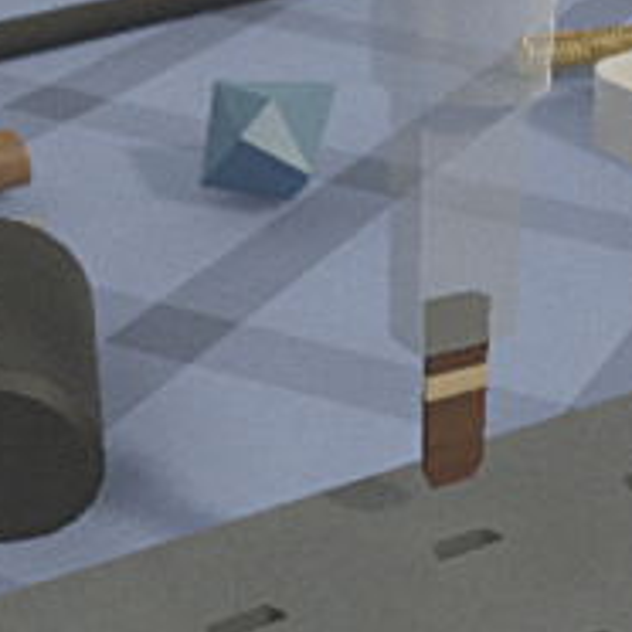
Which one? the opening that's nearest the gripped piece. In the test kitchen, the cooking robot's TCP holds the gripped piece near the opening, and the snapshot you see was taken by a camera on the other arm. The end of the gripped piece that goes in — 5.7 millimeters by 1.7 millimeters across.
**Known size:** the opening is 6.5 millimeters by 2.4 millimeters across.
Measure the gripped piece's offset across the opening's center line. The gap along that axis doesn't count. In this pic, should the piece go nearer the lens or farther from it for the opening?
Nearer
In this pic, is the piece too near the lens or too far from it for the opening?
Too far
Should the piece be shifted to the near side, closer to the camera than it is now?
Yes
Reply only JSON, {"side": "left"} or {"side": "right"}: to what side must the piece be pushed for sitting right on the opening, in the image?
{"side": "right"}
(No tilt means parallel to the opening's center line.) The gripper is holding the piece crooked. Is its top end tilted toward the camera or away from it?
away
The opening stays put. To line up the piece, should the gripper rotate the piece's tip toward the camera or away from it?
Rotate the tip 1.7° away from the camera.
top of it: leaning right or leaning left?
right
